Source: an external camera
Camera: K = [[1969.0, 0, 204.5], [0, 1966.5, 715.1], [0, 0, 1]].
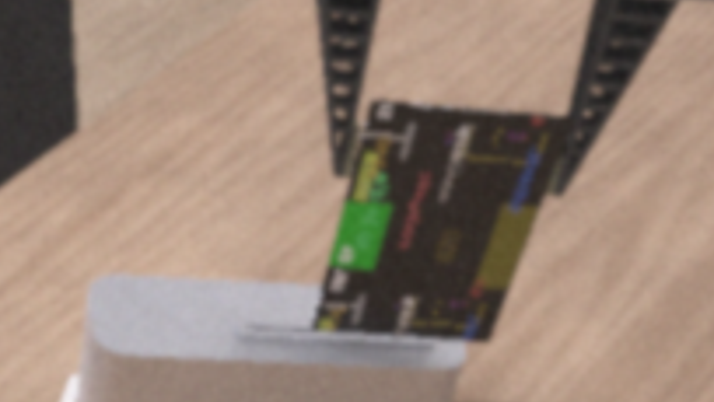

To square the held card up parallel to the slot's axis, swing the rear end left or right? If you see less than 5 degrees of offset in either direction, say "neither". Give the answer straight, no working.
neither
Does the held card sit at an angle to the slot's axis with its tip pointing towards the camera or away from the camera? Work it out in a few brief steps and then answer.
If it were straight, the held card would be seen about 55° from end-on
It's seen about 45° from end-on
Its rear end leans 55 - 45 = 10° towards the camera, so its tip points away from the camera
So: Away
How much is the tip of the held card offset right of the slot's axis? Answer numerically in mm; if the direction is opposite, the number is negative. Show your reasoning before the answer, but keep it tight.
Tip at (400, 336), slot at (335, 331)
Gap along the axis ≈ 2.5 mm
Pushed straight in, it lands at (398, 343)
Its miss has a component of 63.7 px right
Scale that way ≈ 3.39 px/mm
Offset = 63.7 / 3.39 = 18.8 mm
So: 18.8
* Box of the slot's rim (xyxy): [248, 325, 421, 337]
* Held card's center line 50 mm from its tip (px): (440, 211)
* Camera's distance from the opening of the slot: 59.3 cm
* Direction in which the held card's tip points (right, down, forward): [-0.14, 0.52, 0.84]
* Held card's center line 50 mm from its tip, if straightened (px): (439, 190)
